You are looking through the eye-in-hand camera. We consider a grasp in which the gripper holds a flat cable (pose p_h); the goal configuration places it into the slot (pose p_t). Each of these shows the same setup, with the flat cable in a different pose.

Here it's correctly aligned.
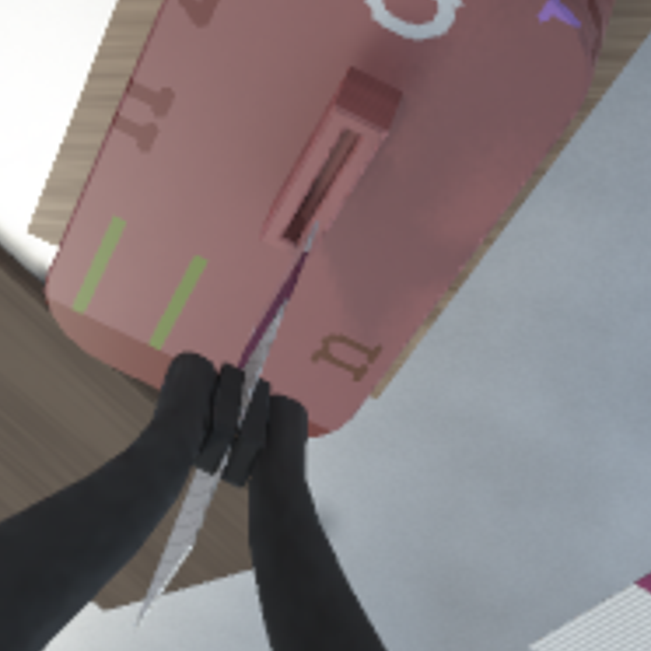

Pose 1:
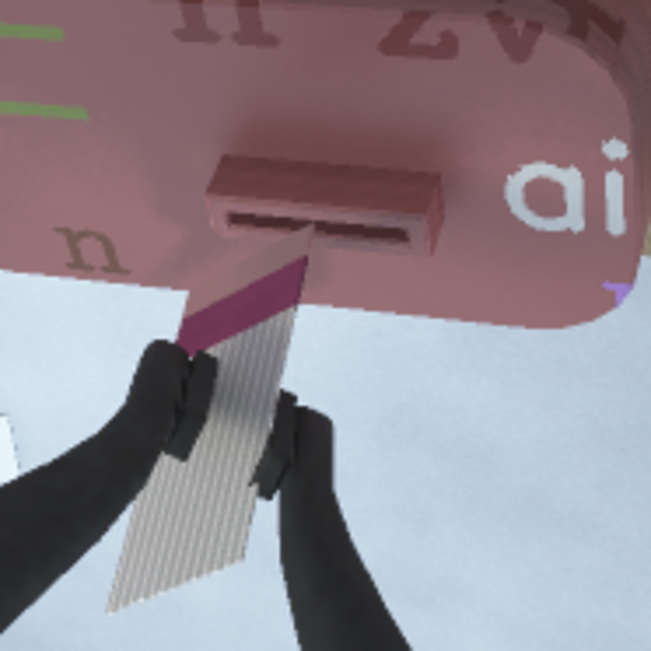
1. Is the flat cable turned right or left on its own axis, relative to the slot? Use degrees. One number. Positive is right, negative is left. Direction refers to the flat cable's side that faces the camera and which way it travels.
-34.6
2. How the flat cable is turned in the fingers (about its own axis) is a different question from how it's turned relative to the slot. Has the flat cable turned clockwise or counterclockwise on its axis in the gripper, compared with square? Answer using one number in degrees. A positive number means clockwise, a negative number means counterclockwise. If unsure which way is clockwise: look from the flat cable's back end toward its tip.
25.6
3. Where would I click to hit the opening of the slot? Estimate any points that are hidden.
(316, 228)
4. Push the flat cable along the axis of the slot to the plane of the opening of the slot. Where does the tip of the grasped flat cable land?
(265, 223)

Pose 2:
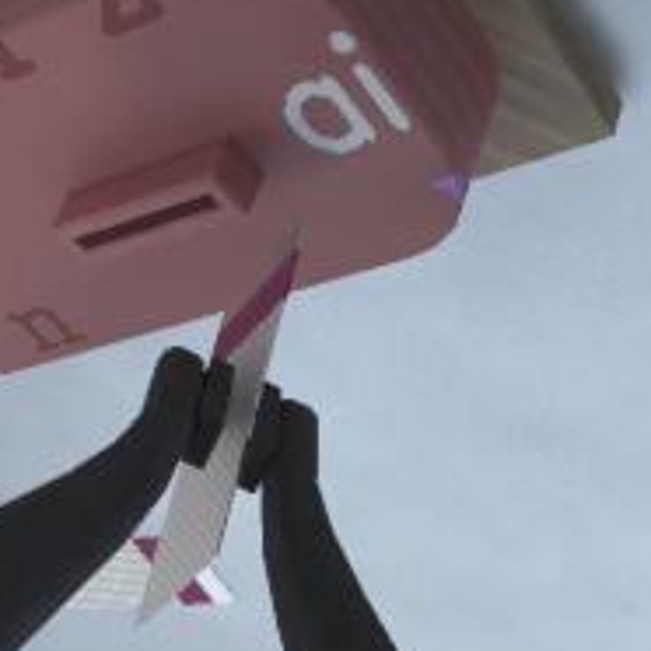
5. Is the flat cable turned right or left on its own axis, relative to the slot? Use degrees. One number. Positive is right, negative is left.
-25.7
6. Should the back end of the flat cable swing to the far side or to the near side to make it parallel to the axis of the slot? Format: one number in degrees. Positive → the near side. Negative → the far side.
0.5
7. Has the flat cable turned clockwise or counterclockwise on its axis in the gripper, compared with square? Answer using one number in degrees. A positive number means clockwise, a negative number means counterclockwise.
7.6
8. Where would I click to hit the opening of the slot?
(145, 224)
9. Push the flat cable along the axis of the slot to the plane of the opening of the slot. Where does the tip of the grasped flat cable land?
(277, 233)

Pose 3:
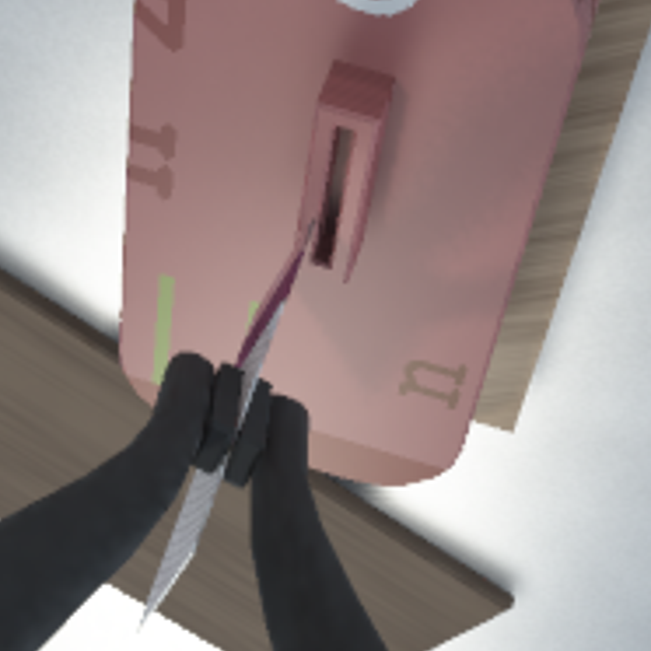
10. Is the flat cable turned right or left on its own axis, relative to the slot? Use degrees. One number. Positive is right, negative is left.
14.7
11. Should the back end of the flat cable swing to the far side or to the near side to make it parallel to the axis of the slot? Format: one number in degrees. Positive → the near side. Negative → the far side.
1.3
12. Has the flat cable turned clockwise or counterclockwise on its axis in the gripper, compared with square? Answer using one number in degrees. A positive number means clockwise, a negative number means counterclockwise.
0.0
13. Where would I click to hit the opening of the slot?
(331, 200)
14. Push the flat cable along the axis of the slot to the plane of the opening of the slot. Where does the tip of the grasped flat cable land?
(288, 258)

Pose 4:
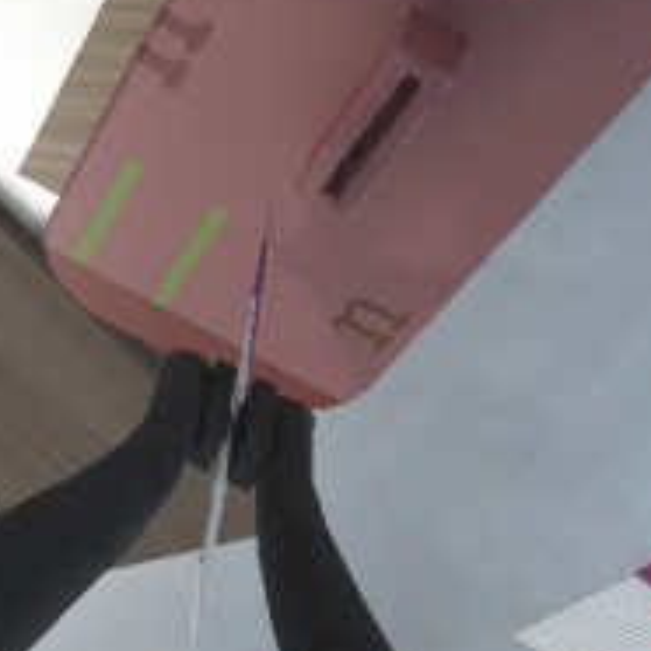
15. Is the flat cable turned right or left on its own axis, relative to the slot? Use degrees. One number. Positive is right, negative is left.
-18.7
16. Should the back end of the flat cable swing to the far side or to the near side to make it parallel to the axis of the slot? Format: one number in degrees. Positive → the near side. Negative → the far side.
3.7
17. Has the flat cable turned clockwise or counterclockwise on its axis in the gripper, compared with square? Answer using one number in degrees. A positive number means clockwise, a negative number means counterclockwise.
-14.5
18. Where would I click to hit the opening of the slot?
(369, 140)
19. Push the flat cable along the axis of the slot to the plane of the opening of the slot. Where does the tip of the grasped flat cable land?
(282, 219)

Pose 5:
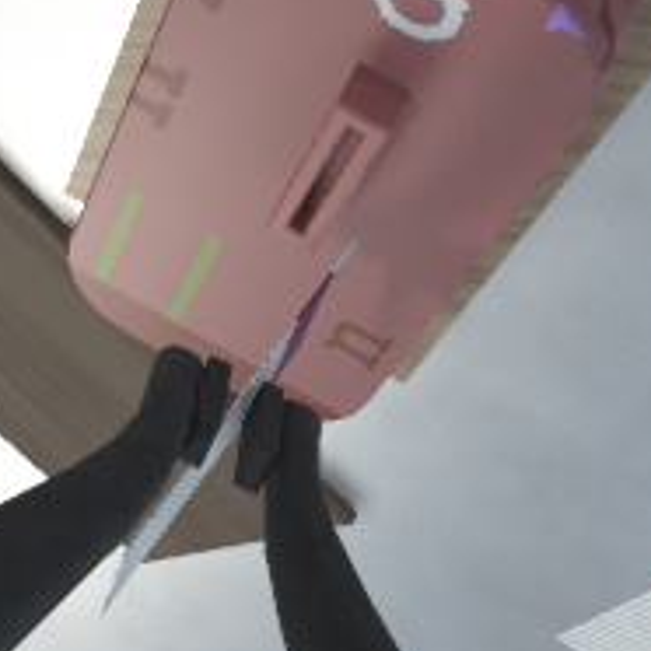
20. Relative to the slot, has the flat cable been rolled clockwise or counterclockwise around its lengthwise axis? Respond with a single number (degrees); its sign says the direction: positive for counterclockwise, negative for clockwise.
3.9
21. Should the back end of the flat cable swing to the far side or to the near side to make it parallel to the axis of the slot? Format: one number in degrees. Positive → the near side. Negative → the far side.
6.6
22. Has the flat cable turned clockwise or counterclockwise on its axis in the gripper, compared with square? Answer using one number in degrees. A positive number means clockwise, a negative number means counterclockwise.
-5.1
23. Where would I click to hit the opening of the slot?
(323, 183)
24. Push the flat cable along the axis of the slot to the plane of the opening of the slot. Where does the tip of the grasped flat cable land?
(375, 203)

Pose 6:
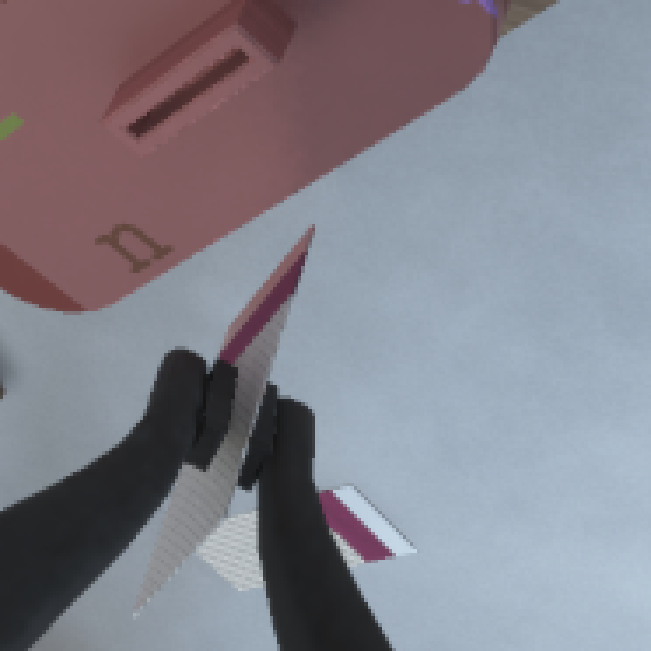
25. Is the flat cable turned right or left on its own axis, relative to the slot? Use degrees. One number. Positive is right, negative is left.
-13.6
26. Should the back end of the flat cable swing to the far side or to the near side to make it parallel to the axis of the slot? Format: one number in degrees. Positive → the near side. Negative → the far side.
-7.8
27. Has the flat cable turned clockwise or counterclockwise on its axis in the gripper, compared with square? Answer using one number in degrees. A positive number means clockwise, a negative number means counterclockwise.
7.3
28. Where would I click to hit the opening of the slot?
(185, 96)
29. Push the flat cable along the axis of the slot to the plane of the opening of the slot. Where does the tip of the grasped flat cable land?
(305, 191)
